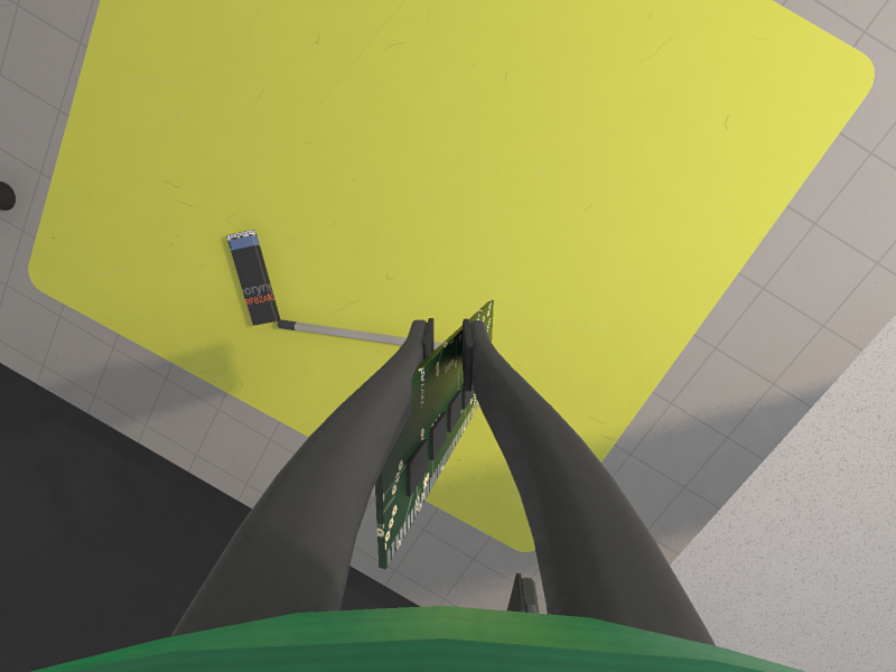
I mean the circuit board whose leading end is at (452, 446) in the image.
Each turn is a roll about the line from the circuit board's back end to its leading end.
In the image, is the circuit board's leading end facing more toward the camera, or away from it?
away
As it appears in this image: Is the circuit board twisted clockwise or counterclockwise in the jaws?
clockwise
